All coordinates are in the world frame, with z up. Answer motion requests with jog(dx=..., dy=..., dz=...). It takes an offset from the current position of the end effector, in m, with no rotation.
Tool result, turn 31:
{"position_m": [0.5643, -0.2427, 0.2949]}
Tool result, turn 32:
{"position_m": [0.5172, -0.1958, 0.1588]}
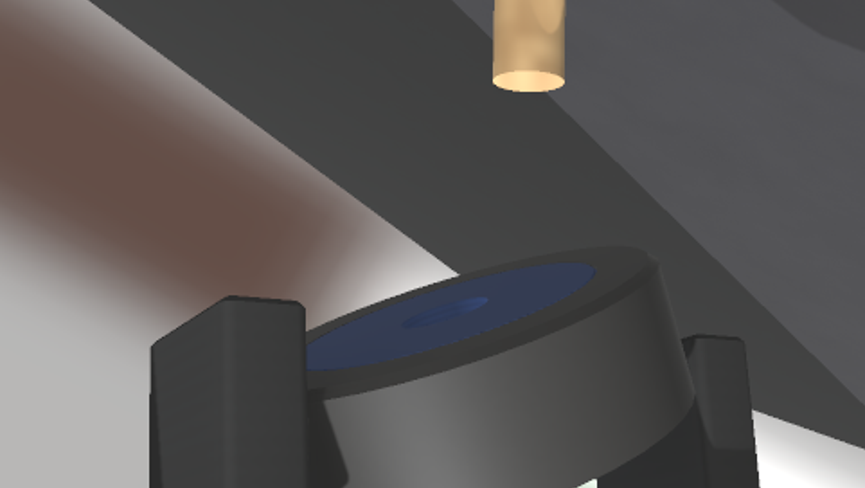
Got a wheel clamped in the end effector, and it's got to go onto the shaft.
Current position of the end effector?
[0.5172, -0.1958, 0.1588]
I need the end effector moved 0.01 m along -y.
jog(dx=0.0000, dy=-0.0100, dz=0.0000)
